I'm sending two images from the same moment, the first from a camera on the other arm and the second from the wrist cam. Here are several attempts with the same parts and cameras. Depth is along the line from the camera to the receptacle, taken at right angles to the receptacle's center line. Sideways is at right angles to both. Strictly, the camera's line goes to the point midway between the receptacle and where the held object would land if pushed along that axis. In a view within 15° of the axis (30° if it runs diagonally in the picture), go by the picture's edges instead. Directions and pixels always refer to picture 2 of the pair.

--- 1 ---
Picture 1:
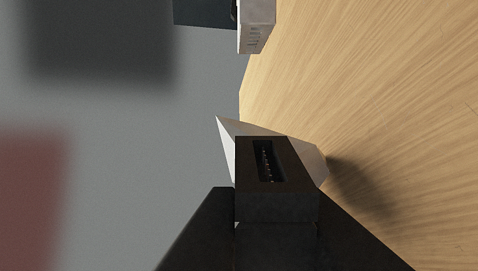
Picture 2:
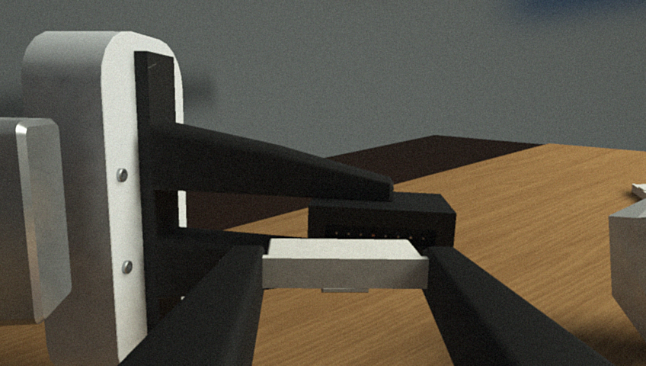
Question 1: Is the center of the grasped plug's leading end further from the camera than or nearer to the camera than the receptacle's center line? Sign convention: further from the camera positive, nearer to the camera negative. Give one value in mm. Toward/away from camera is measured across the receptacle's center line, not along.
-5.5

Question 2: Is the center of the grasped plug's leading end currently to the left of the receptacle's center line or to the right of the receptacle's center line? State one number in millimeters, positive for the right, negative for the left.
-11.7

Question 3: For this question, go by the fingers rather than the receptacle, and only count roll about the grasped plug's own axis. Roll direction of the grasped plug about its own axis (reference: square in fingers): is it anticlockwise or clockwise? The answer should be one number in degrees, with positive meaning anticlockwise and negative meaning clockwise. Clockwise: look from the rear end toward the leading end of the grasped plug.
-1

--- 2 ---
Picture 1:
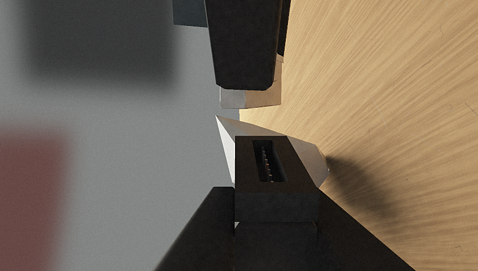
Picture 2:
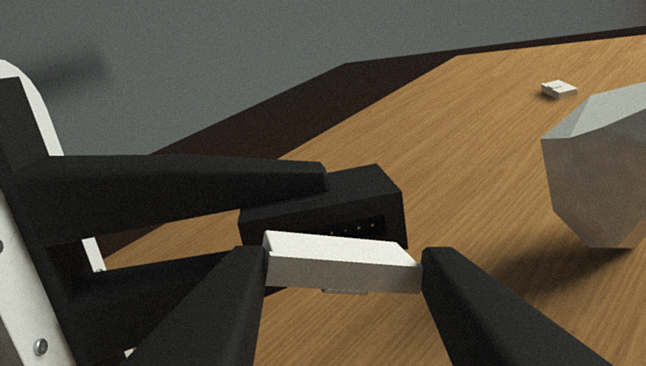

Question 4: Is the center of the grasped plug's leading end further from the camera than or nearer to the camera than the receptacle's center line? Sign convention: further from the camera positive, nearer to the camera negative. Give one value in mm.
-3.6

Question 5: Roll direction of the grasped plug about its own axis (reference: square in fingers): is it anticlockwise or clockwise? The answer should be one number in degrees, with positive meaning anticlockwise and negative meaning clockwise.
-10

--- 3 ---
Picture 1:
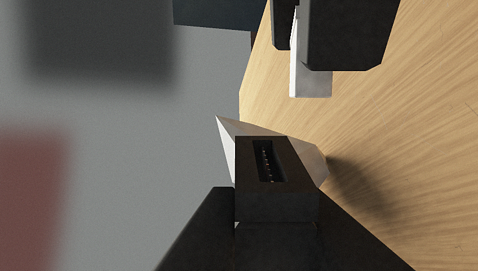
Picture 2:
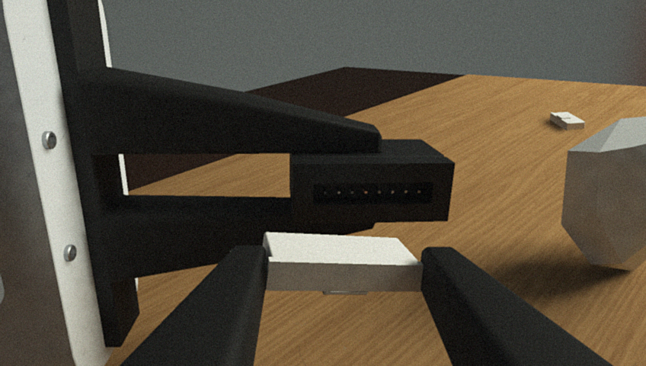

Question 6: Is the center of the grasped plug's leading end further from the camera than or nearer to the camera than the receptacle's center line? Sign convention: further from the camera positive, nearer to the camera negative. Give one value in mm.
0.3

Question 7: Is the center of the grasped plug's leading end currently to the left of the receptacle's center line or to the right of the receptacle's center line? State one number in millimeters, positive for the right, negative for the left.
-16.7

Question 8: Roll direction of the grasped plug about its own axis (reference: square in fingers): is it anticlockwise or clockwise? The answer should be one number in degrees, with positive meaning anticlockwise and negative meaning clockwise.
-8

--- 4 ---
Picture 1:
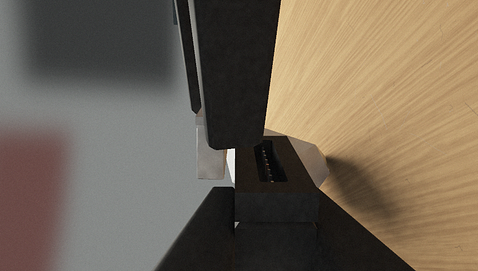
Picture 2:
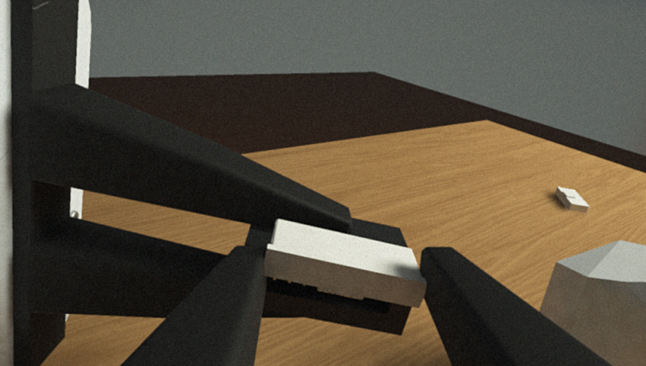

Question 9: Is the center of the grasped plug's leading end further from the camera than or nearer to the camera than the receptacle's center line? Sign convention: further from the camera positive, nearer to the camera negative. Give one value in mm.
-14.4

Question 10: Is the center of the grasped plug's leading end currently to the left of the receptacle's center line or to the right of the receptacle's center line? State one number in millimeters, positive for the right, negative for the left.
5.3

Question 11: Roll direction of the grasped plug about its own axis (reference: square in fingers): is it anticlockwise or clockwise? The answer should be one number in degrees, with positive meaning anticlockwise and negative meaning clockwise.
-13
